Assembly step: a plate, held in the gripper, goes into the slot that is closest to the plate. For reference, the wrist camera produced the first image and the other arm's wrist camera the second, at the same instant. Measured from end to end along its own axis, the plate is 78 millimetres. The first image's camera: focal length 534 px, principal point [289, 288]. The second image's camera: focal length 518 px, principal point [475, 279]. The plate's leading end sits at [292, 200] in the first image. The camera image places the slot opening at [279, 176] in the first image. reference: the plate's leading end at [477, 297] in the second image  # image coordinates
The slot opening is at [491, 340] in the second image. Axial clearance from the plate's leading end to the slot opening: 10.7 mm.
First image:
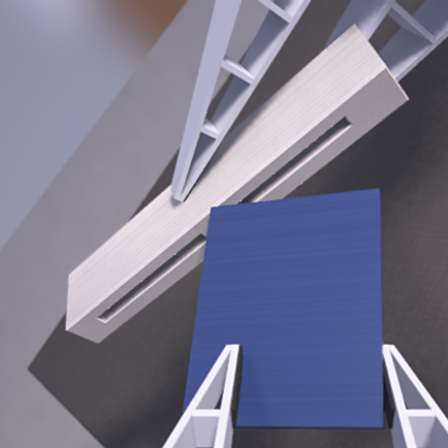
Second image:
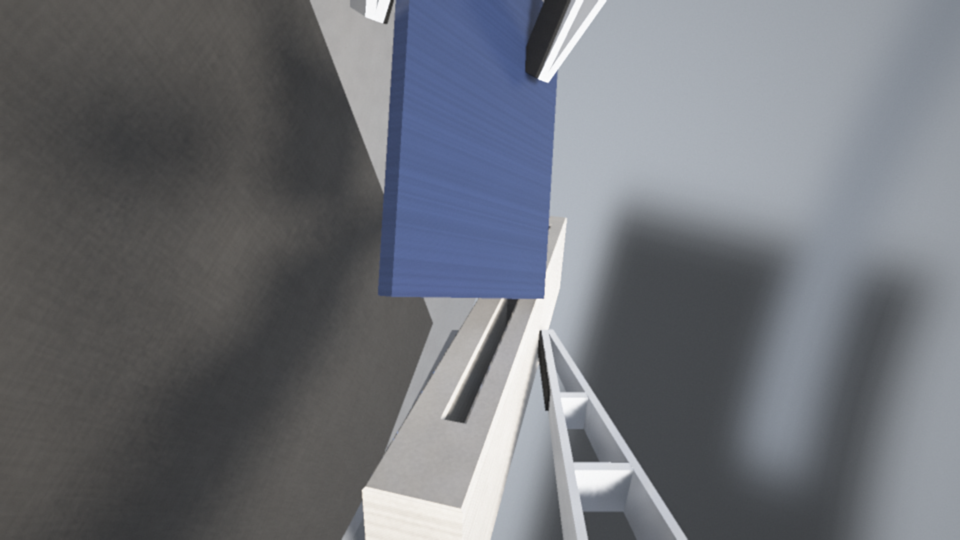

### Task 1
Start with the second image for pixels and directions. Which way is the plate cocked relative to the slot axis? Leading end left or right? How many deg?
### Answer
Left, 0.9°
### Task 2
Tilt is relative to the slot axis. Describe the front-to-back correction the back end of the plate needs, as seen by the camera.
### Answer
Leaning toward the camera
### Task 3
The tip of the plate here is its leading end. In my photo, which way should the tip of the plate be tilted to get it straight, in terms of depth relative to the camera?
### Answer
Away from the camera
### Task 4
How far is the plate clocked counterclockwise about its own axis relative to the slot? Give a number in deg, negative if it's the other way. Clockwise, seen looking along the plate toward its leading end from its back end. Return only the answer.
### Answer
-21.0
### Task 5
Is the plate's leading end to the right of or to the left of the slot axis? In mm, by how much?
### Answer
Left, 3.5 mm
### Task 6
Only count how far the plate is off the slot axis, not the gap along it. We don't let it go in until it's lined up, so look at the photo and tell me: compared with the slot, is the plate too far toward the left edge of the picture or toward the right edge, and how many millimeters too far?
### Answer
Toward the left edge, 3.5 mm
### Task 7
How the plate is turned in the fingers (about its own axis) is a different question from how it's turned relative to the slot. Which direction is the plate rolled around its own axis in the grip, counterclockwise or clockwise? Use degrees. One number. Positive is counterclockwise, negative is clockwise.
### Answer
15.2
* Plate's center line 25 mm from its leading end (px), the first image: [288, 264]
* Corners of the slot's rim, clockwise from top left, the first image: [214, 223], [345, 117], [351, 125], [221, 228]
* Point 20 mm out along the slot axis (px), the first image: [292, 212]
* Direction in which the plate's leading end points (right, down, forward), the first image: [0.05, -0.91, 0.41]
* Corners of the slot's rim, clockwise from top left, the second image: [508, 289], [521, 290], [464, 421], [443, 417]
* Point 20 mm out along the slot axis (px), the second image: [495, 261]
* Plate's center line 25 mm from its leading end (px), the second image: [484, 189]
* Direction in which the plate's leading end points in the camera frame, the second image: [-0.06, 1.00, -0.01]
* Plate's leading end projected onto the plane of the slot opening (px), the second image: [476, 338]
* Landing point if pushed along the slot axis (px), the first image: [285, 182]
